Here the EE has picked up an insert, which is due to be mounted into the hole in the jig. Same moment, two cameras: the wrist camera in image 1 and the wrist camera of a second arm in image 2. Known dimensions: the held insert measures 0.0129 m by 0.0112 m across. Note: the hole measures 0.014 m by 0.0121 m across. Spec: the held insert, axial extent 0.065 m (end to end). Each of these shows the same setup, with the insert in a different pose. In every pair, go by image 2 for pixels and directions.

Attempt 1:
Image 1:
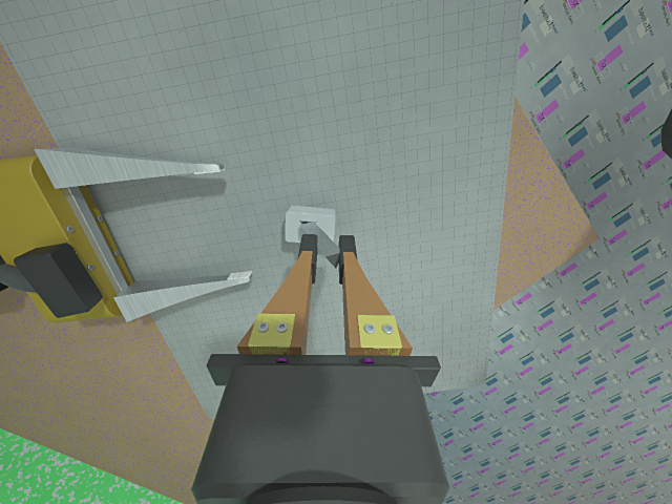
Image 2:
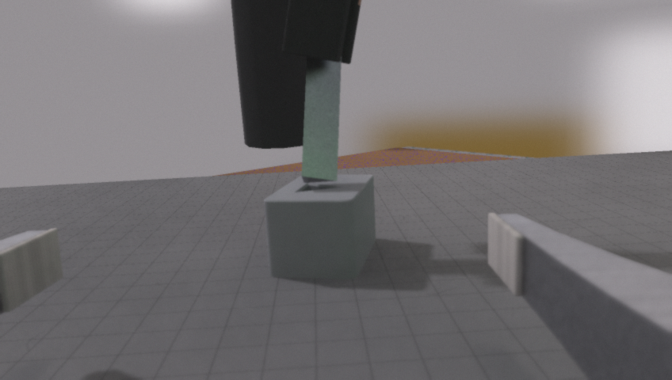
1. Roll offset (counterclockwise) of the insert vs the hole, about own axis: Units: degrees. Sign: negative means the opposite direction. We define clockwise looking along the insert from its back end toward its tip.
+12
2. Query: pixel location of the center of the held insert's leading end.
[314, 180]
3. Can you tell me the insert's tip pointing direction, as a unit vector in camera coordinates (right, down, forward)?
[-0.03, 0.99, -0.16]

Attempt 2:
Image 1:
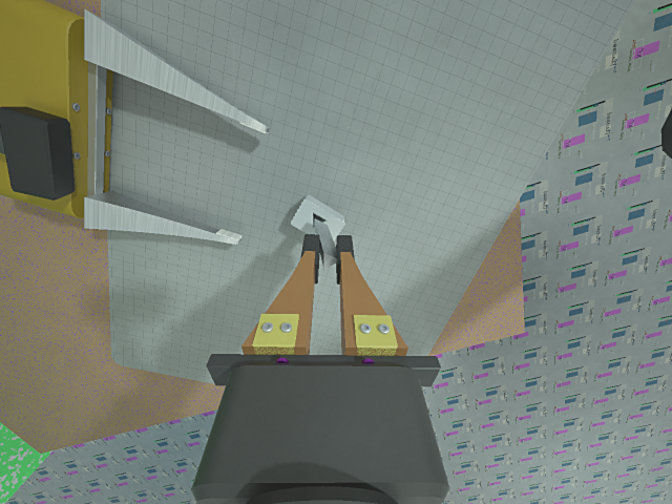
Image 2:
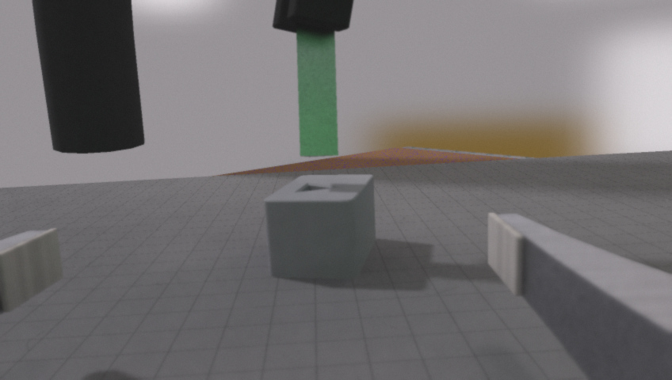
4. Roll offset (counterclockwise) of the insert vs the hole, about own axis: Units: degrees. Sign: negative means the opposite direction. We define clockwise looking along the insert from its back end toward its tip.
+2
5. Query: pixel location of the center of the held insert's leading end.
[315, 156]
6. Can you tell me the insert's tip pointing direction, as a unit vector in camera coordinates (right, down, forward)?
[0.03, 1.00, 0.03]

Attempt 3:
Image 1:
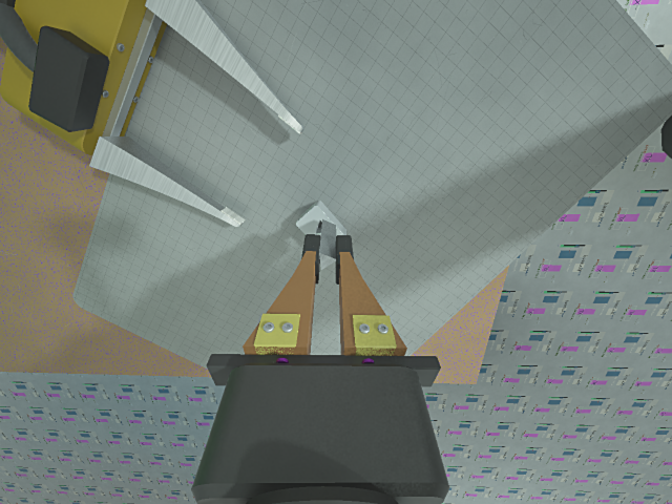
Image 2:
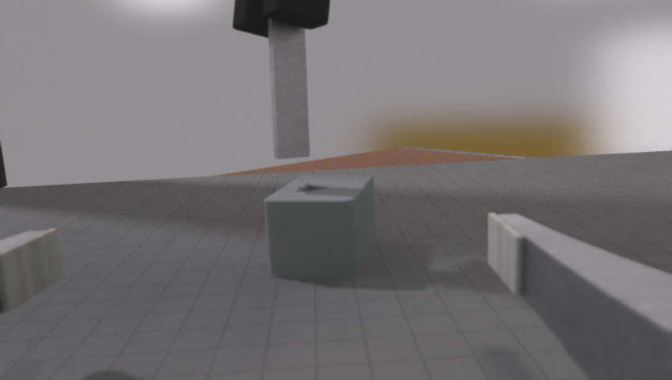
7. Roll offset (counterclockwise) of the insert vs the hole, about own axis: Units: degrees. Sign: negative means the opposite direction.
+24
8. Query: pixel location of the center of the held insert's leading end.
[287, 157]
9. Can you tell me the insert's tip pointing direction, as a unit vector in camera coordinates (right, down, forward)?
[0.03, 0.99, 0.12]

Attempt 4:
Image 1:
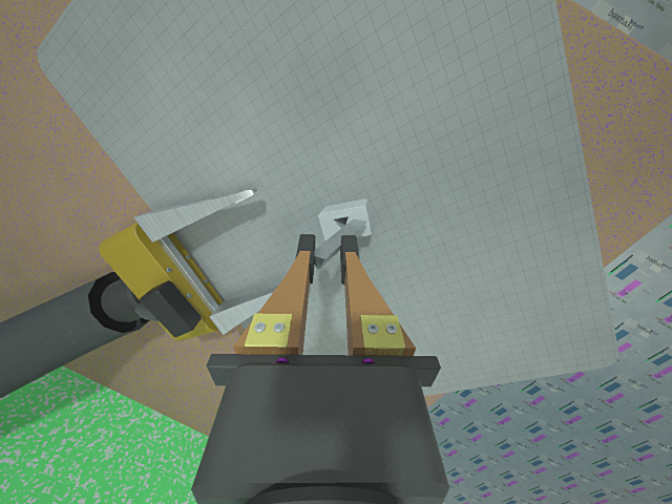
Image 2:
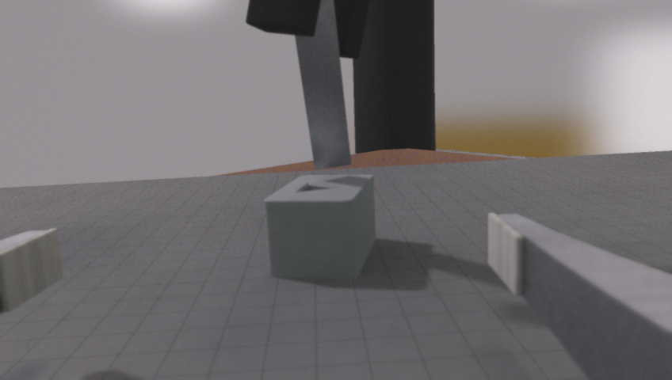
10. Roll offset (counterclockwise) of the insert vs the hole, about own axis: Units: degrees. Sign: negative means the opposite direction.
-13
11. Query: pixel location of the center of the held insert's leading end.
[332, 162]
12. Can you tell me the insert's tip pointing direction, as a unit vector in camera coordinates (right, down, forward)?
[0.11, 0.85, 0.52]

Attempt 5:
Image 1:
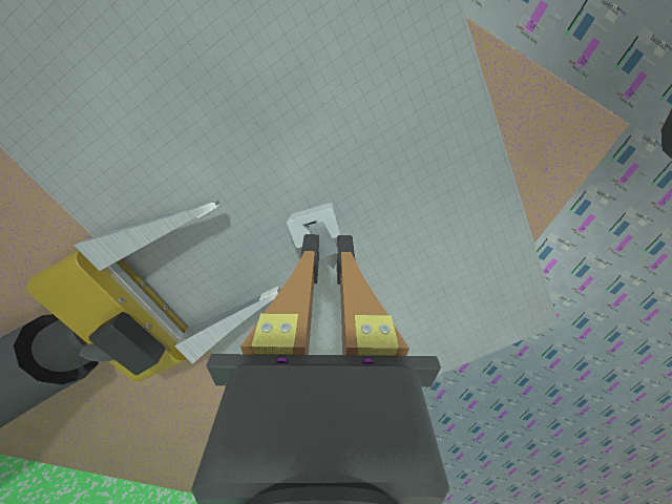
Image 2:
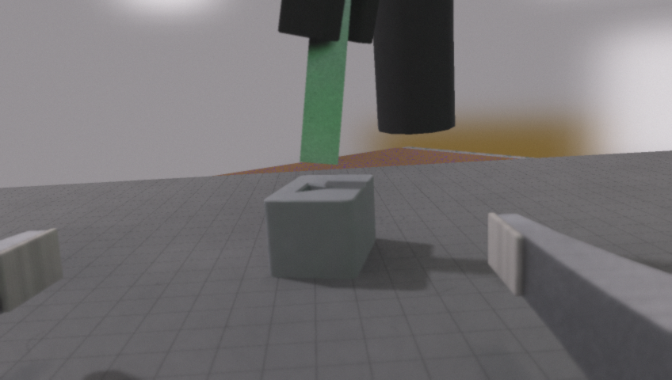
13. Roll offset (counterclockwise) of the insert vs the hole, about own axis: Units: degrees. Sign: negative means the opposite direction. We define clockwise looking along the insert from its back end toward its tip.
-5
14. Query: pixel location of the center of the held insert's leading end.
[316, 163]
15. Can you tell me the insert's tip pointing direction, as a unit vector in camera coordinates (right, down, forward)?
[-0.08, 1.00, 0.04]
